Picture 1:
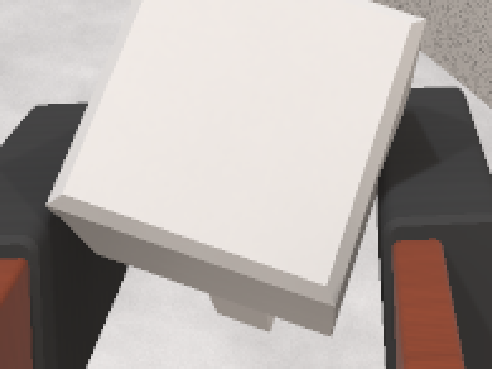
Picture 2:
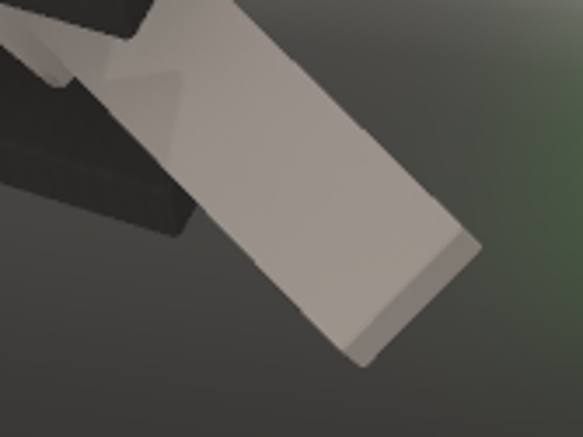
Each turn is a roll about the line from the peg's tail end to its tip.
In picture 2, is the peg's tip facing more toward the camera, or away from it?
toward
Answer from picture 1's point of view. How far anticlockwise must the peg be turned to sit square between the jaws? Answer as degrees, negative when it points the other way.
21
